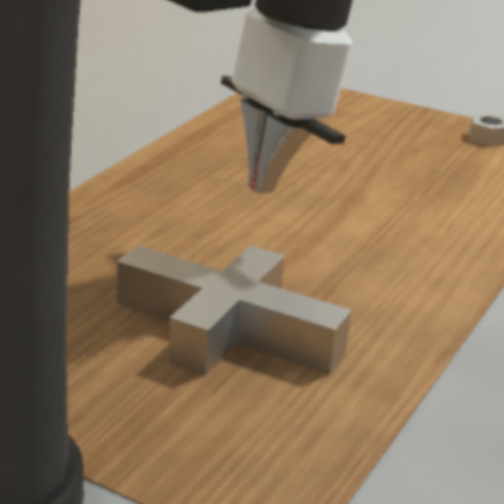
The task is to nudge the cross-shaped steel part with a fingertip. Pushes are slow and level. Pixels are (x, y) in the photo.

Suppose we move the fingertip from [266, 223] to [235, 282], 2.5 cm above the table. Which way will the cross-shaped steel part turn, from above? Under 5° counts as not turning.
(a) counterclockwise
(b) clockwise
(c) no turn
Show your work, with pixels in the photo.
In the photo, it goes mostly down.
The center of mass is at [229, 306]. Projected to the push's height, it's at [230, 293].
The push's line passes through the center of mass.
Pushing down, through the center of mass, slides it with almost no turn.
Answer: c
